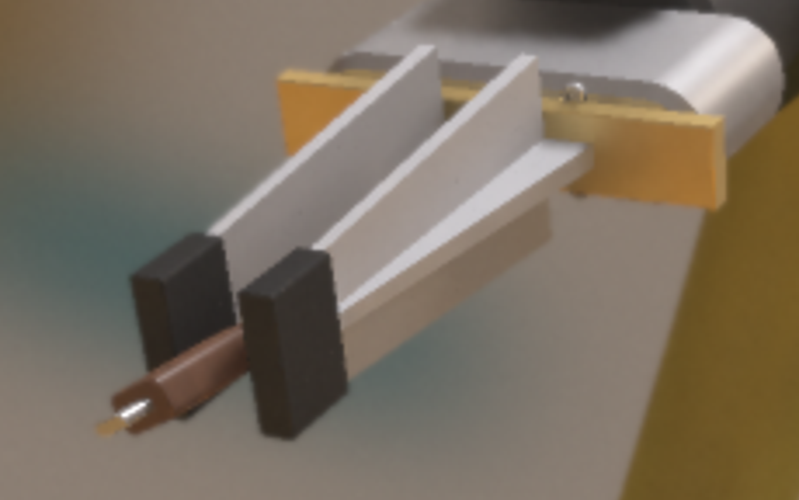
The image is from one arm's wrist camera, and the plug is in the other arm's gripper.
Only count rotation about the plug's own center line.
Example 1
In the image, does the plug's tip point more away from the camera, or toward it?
Toward
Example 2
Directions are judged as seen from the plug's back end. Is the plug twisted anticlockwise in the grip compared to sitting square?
No
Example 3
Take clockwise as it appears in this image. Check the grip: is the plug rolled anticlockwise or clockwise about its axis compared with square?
Anticlockwise
